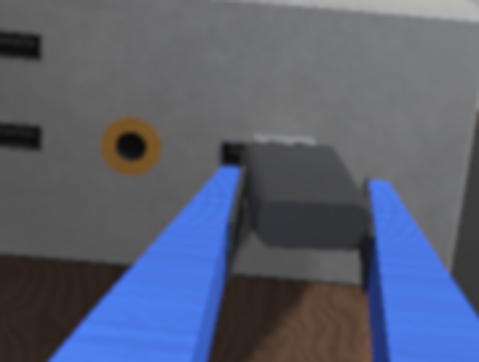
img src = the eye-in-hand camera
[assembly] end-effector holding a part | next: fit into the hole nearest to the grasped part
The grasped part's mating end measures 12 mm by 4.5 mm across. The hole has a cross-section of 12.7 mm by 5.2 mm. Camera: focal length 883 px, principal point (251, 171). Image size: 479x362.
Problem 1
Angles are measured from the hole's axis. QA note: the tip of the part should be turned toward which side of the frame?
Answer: Right

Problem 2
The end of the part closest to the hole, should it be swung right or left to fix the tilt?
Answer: It should be swung right.

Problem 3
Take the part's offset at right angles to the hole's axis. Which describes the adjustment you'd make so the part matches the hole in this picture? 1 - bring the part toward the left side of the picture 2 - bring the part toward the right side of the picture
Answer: 1

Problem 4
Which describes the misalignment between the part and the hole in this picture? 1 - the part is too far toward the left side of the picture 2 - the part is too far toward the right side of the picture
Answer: 2

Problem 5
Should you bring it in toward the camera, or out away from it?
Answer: Out away from it

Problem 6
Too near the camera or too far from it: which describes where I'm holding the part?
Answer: Too near the camera.

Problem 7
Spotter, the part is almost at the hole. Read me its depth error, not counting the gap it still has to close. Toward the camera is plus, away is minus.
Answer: +3 mm
